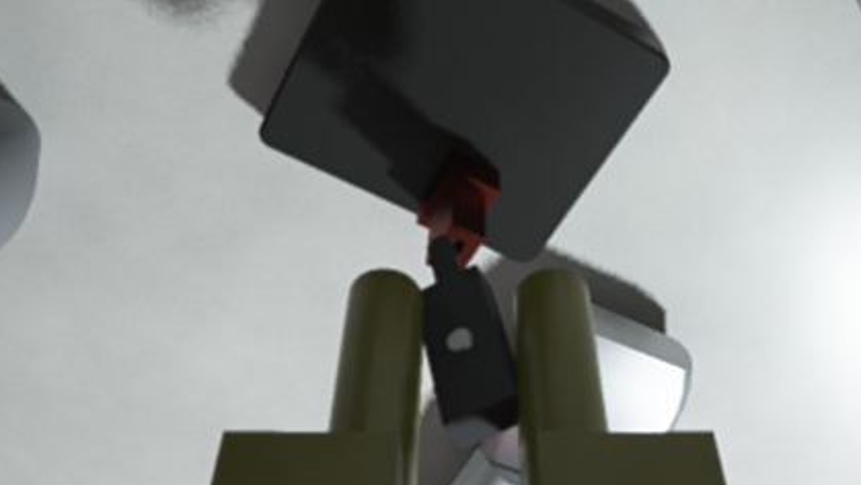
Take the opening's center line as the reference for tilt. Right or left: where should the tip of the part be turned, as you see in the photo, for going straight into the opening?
right

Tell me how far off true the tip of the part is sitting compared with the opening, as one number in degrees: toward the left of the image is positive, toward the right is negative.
13°

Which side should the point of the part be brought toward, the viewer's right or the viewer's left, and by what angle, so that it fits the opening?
The viewer's right, 13°

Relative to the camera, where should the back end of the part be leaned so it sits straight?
Toward the camera

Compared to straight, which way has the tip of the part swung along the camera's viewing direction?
Toward the camera

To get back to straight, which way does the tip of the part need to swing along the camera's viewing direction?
Away from the camera

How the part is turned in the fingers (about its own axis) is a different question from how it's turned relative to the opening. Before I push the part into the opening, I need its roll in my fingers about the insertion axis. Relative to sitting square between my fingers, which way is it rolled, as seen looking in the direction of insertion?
Counterclockwise

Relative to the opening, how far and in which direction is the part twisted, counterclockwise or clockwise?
It's twisted 37° clockwise.

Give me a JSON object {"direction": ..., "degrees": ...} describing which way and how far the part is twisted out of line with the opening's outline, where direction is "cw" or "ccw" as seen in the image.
{"direction": "cw", "degrees": 37}

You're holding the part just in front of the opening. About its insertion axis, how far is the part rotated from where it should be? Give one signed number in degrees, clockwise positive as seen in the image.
+37°

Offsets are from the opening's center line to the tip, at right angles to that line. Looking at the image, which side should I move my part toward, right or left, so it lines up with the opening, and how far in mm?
Right, 3.2 mm

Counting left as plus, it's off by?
3.2 mm

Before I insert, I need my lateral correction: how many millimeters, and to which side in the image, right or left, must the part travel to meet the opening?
3.2 mm, right

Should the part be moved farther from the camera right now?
Yes
